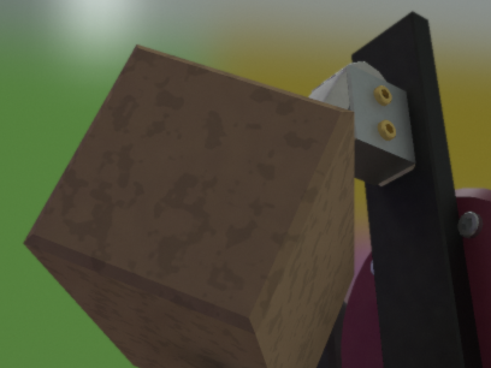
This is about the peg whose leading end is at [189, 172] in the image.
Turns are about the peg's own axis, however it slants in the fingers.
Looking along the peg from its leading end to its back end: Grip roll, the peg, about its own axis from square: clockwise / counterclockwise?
Clockwise
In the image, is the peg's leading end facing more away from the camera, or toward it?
Toward
